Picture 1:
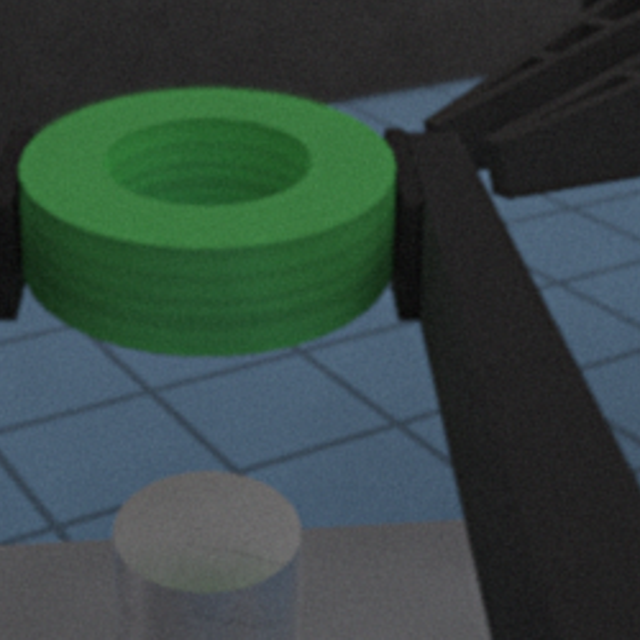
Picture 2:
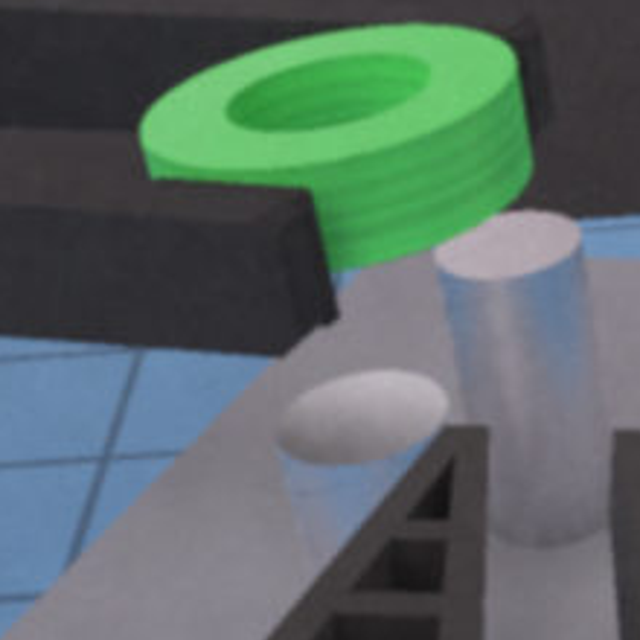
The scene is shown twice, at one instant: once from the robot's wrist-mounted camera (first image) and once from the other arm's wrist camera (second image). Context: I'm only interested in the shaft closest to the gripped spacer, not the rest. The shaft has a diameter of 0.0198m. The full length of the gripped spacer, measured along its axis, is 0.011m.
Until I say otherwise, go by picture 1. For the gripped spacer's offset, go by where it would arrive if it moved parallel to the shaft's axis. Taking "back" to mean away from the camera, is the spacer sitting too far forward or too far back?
too far back
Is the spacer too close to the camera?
No.
